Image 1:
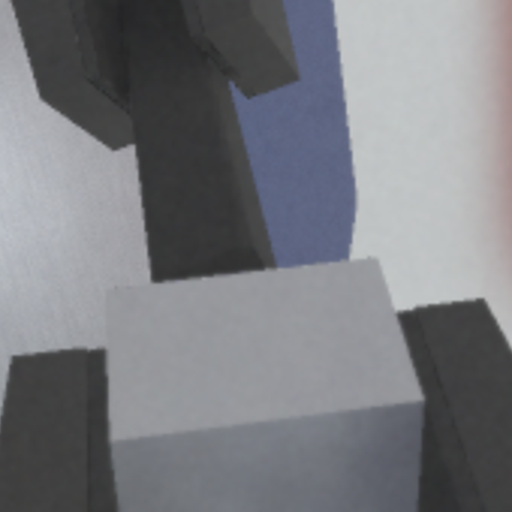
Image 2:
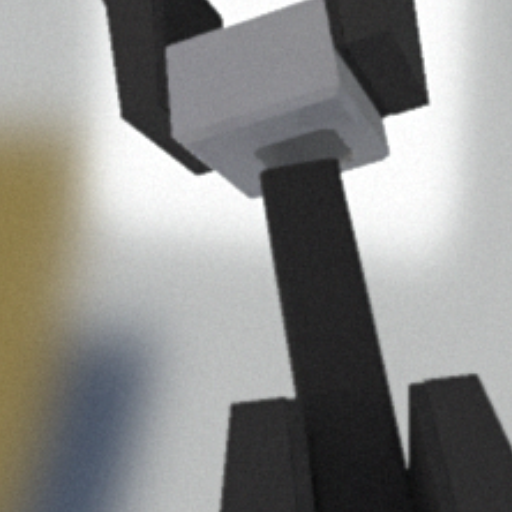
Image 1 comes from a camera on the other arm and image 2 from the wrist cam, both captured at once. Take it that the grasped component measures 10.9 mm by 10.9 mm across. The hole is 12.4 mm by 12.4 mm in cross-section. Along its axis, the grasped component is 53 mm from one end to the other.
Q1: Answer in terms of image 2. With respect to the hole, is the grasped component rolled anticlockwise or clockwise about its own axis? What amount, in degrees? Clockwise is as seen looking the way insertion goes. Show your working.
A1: Across its leading end, its midline runs from (260, 186) to (337, 173)
Matched to the hole, that would run from (263, 191) to (335, 168)
So it's rolled about 21° clockwise
=> Clockwise, 21°

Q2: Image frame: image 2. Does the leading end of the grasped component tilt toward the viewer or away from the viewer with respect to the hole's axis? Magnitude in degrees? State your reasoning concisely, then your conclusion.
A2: Leading end at (299, 180)
30 mm back along its center line: (343, 403)
If it were straight, that would be at (334, 404)
The difference has a component of 0.6 px away from the viewer
At about 1.59 px/mm, that's 0.6 / 1.59 = 0.4 mm
Its tail end leans asin(0.4 / 30) = 1° that way, so its leading end points toward the viewer
=> Toward, 1°

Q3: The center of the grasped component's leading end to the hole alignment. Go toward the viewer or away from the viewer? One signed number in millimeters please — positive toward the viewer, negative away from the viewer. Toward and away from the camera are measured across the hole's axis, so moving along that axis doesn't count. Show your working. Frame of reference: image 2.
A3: Image 2: leading end at (299, 180), hole at (305, 155)
Image 1: leading end at (221, 299), hole at (228, 378)
Let g be the gap along the axis, d the offset away from image 2's camera, and s the offset to the right in image 2
s ≈ -1.4 mm
In image 2 it looks 3.2 mm out along the axis: 0.9 g + 0.44 d = 3.2
In image 1 it looks 7.1 mm out along the axis: 0.78 g - 0.61 d - 0.14 s = 7.1
Solving: g = 5.6 mm, d = -4.2 mm
=> -4.2

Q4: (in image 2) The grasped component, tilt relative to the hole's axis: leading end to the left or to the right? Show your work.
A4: Leading end at (299, 180)
30 mm back along its center line: (343, 403)
If it were straight, that would be at (334, 404)
The difference has a component of 8.7 px to the right
At about 8.26 px/mm, that's 8.7 / 8.26 = 1.1 mm
Its tail end leans asin(1.1 / 30) = 2° that way, so its leading end points to the left
=> Left

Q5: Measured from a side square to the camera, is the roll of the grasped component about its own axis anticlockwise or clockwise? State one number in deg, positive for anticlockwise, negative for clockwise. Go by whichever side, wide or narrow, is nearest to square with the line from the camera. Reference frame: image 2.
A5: -4

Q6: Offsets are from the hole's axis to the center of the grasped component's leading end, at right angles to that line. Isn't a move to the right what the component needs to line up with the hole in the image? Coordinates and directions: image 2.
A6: Yes
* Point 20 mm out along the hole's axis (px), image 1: (205, 226)
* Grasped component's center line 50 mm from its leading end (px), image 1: (167, 23)
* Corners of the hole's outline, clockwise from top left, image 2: (250, 151), (331, 126), (358, 159), (282, 181)
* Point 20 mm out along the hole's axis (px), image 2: (327, 287)
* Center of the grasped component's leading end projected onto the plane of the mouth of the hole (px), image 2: (294, 144)
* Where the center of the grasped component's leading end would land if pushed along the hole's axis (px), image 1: (228, 346)
